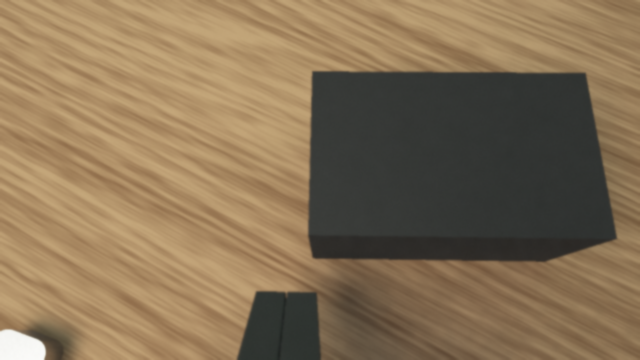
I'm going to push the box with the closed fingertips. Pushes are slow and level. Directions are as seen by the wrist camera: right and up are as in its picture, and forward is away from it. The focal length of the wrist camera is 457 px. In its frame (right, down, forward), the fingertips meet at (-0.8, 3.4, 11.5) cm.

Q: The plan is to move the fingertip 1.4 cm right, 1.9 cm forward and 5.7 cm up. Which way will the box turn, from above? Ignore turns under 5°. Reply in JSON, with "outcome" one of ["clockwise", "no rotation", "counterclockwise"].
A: {"outcome": "clockwise"}

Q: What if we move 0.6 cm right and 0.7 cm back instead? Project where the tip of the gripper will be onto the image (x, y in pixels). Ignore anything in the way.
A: (309, 321)

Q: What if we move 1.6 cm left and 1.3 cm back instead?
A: (213, 329)
